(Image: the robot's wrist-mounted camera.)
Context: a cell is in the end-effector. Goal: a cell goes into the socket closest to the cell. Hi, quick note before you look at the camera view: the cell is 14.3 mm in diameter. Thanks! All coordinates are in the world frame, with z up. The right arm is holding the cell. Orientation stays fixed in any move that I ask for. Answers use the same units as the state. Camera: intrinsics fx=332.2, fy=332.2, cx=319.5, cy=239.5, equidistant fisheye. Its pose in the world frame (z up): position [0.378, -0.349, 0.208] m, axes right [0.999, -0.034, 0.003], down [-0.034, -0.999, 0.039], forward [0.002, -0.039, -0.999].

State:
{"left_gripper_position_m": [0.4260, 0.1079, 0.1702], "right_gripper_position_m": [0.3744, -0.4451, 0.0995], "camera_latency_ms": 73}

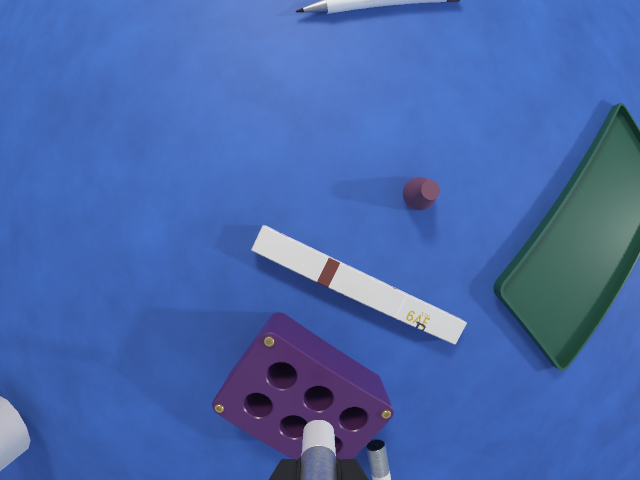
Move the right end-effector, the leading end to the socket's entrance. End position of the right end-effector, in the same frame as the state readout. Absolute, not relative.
[0.3743, -0.4449, 0.0679]
